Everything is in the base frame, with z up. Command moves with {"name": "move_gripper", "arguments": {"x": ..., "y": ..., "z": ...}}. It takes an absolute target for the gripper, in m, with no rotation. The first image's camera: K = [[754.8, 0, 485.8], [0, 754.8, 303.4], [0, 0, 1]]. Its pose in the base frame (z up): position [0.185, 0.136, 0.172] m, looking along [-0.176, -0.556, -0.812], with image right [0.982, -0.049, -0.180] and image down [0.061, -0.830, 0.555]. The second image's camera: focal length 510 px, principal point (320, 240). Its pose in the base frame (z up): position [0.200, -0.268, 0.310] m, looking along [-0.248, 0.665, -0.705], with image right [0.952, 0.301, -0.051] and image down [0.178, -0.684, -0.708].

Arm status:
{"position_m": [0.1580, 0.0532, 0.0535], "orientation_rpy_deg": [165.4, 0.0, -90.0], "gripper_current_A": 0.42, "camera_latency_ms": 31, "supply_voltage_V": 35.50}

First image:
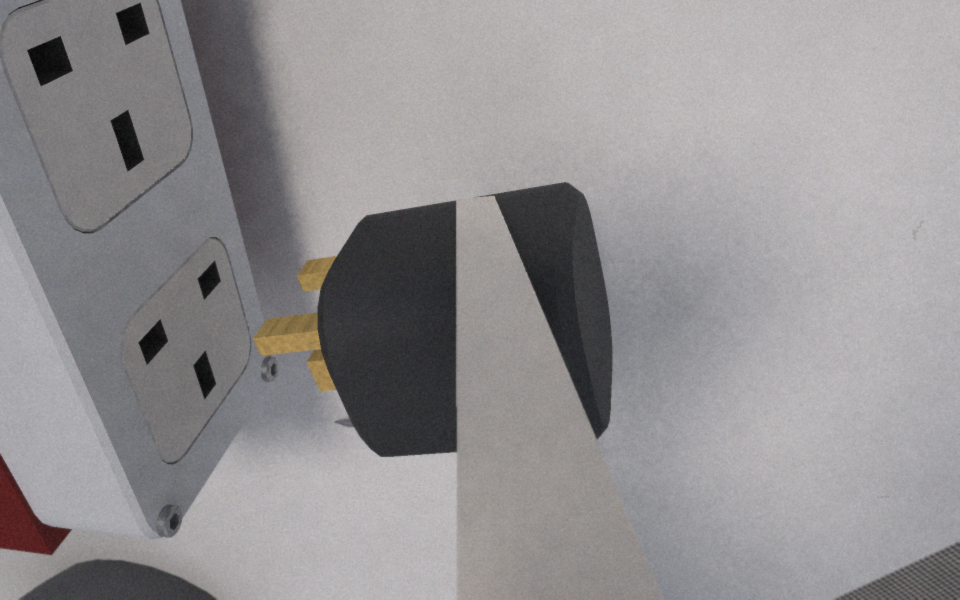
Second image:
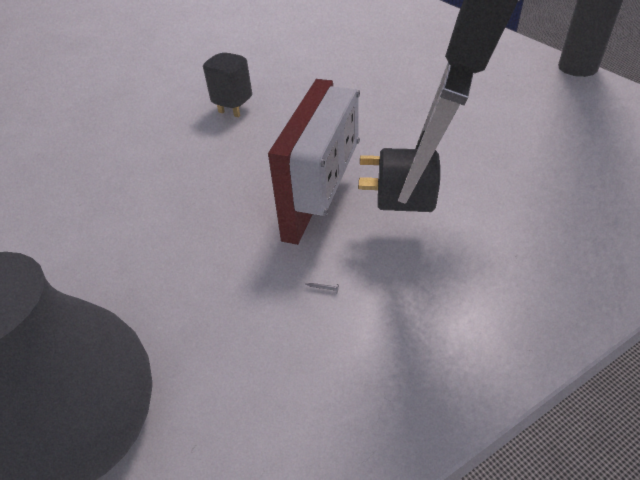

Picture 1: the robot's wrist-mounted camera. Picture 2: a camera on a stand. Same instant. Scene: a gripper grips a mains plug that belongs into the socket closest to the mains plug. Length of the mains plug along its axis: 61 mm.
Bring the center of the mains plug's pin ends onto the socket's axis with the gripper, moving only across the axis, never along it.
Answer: {"name": "move_gripper", "arguments": {"x": 0.1580, "y": 0.0532, "z": 0.0574}}
